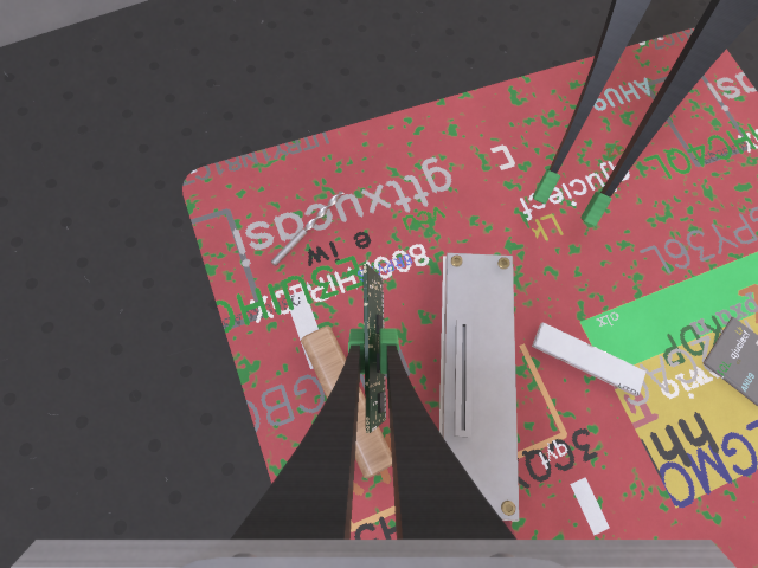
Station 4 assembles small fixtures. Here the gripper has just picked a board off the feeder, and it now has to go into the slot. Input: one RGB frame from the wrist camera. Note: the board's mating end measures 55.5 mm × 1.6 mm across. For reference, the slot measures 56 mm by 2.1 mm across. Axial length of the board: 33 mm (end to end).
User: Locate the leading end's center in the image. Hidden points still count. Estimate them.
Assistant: [382, 347]
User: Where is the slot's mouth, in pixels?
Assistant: [463, 375]
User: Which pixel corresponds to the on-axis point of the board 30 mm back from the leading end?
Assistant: [368, 346]
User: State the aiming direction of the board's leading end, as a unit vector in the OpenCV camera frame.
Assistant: [0.18, 0.14, 0.97]
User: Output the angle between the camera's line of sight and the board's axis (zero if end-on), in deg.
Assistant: 9.5°
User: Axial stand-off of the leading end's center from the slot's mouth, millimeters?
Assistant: Unclear when looking along the axis: probably 49 to 77 mm. A side view would help.
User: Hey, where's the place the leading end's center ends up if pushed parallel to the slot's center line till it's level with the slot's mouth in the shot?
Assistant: [386, 373]
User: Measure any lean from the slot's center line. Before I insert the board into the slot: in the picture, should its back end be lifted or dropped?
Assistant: Lifted
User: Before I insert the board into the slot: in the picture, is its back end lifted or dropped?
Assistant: Dropped
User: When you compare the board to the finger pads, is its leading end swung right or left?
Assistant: right
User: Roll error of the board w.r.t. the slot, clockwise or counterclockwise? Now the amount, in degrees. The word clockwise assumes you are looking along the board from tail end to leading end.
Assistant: counterclockwise, 3.7°
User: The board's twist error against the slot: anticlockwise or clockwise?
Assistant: The twist error is anticlockwise.
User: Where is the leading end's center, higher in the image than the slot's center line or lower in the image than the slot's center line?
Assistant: higher
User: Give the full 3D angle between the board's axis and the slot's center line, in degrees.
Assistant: 13.2°
